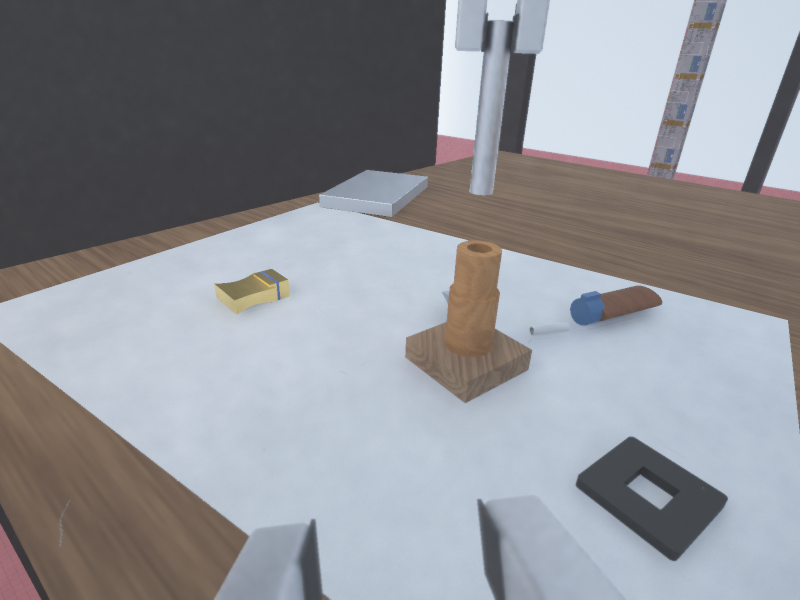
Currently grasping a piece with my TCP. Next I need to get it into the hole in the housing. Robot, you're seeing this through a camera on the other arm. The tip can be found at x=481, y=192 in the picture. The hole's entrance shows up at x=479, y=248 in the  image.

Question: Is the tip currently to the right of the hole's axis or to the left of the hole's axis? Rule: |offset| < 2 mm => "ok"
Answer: left

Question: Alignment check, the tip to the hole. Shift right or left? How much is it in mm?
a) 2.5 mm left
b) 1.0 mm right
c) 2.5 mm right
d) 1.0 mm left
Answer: c

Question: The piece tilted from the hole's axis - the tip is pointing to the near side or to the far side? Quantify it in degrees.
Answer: 0°

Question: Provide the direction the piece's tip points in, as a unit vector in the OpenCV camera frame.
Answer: [-0.03, 0.88, 0.47]

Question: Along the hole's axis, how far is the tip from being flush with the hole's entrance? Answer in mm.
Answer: 30.1 mm

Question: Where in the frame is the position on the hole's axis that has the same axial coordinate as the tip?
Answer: x=485, y=192

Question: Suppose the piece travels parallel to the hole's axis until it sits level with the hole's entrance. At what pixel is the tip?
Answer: x=474, y=247
